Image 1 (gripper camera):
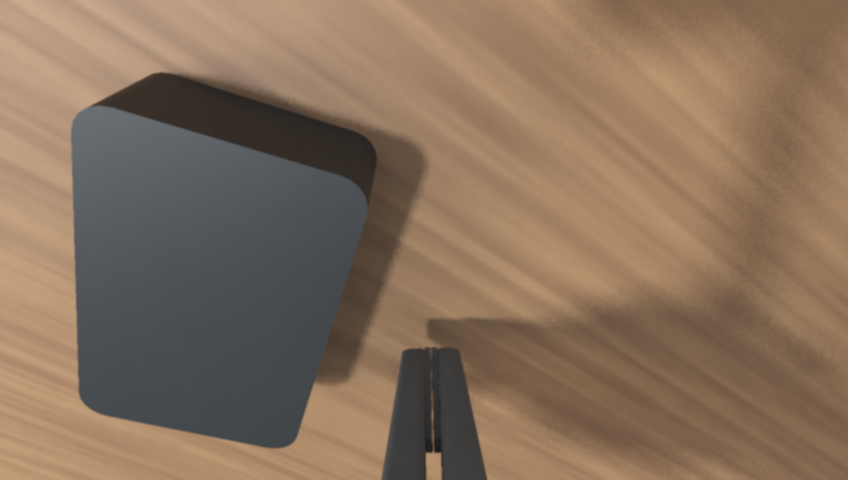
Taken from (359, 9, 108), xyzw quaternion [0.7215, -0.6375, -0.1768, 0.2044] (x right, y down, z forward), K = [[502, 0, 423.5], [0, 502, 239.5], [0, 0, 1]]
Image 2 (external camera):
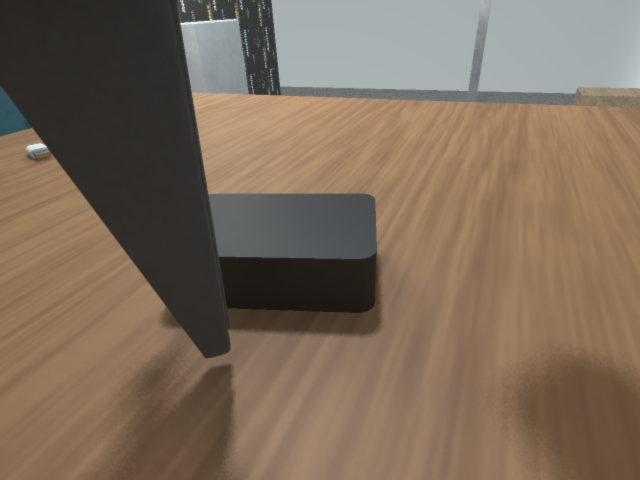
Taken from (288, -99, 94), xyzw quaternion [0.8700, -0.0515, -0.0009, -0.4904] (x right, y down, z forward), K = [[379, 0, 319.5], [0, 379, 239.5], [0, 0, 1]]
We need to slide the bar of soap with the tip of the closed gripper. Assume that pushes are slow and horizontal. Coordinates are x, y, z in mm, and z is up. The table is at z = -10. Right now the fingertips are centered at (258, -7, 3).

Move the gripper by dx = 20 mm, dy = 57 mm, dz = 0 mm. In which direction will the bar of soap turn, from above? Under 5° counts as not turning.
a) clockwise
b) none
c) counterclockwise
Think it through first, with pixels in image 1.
The push goes from (431, 354) to (221, 277).
In image 1, it goes mostly left.
The center of mass is at (224, 281).
The push's line passes through the center of mass.
Pushing left, through the center of mass, slides it with almost no turn.
Answer: b

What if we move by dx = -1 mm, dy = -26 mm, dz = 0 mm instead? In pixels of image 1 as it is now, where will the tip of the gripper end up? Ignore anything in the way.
(519, 366)

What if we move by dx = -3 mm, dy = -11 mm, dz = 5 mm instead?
(467, 377)
